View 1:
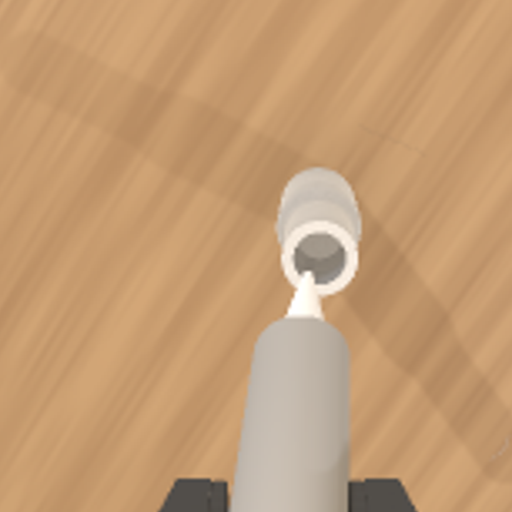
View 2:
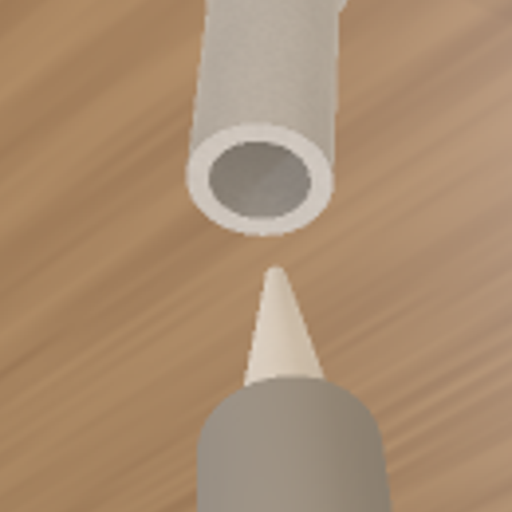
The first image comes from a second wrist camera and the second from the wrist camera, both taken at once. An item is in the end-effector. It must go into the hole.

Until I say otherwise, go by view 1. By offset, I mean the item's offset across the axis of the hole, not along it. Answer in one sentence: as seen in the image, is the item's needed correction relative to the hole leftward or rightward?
Its needed correction is rightward.
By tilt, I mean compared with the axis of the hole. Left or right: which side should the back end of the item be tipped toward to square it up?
Right
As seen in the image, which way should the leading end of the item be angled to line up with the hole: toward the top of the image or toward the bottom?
bottom
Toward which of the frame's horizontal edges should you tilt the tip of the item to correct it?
Toward the bottom edge
